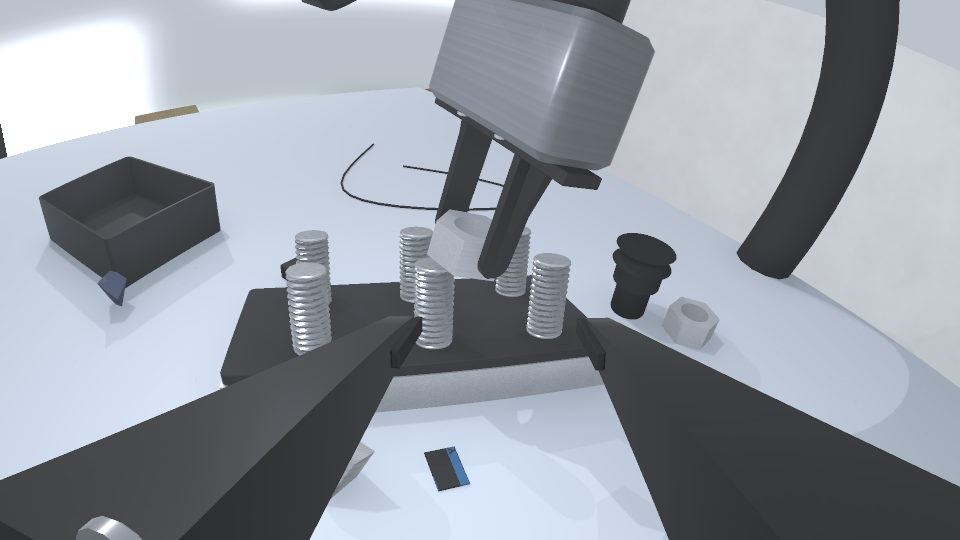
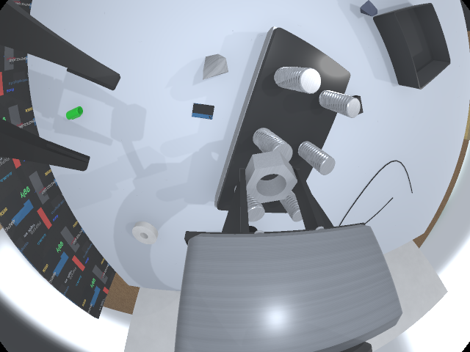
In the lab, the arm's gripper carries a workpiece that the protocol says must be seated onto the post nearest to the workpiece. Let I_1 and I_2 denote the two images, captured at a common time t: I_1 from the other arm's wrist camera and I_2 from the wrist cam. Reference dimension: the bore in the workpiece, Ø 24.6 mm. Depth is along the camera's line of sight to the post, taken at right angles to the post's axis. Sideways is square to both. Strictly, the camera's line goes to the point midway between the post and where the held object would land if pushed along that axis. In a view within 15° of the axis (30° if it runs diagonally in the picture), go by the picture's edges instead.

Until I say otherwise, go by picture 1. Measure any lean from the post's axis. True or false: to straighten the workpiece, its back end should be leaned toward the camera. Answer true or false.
false
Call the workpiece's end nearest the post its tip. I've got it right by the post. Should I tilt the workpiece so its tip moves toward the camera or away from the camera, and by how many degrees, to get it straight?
Tip toward the camera, 7.6°
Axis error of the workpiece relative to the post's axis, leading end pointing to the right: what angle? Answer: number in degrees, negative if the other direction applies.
-13.4
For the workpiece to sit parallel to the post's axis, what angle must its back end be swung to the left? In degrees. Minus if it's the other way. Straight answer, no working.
+13.4
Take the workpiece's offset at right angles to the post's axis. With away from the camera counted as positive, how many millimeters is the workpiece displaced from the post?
-9 mm
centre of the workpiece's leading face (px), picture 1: [465, 260]
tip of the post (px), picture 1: [434, 263]
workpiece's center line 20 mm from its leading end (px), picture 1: [476, 228]
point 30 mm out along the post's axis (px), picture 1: [436, 212]
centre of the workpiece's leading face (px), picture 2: [267, 170]
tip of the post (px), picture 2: [282, 155]
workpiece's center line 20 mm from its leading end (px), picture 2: [271, 185]
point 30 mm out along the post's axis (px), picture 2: [299, 171]
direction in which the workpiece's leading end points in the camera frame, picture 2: [-0.01, -0.64, 0.77]
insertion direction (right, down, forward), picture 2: [-0.25, -0.52, 0.82]
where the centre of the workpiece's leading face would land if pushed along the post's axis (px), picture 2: [265, 167]
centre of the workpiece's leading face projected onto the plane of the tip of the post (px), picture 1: [465, 270]
